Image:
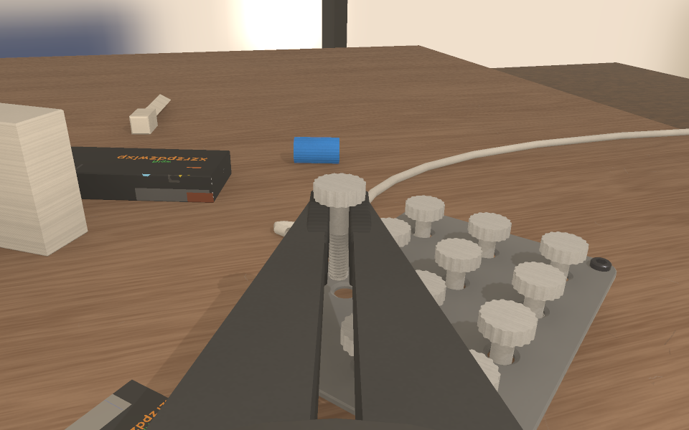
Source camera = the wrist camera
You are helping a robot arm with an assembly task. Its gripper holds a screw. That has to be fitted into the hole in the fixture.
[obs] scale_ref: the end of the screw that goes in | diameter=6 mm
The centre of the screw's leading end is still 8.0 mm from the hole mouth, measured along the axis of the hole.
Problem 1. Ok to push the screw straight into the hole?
No. Shift the screw 2.2 mm right and 4.7 mm away from the camera. Then slide it straight in.

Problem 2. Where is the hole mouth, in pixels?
(345, 289)

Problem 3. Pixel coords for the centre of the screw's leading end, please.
(338, 275)

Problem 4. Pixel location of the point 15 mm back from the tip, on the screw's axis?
(339, 230)

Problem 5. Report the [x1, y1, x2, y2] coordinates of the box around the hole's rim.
[333, 283, 356, 296]

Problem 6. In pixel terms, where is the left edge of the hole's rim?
(333, 289)

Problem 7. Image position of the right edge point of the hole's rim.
(356, 290)

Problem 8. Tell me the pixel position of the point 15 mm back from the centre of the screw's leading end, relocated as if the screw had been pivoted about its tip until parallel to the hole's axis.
(339, 230)

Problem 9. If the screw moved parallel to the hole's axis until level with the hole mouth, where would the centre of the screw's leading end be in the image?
(338, 298)

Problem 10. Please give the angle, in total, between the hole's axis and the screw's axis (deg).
0
